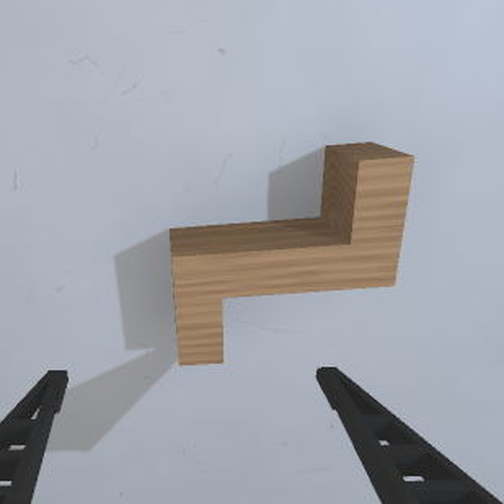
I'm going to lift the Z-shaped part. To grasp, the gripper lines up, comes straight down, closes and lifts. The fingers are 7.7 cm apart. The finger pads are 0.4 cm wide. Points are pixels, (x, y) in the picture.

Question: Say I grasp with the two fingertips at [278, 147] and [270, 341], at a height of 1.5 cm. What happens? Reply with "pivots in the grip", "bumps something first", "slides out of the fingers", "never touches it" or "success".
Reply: success
